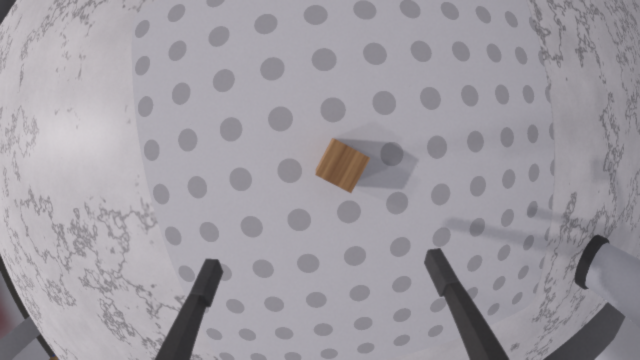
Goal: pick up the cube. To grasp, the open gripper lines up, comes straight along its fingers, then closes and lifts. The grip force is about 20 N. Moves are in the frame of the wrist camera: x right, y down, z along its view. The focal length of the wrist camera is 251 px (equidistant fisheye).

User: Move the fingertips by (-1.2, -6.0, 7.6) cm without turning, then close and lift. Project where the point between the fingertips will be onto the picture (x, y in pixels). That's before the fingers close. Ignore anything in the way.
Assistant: (306, 148)

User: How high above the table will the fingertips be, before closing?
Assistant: 0.7 cm

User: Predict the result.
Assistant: It's held firmly, and lifts cleanly.

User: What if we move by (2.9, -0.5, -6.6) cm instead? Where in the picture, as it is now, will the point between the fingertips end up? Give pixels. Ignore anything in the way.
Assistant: (464, 336)

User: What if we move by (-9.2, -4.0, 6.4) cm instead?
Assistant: (196, 176)

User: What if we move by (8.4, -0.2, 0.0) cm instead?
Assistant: (487, 248)

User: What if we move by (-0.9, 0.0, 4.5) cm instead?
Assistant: (307, 241)
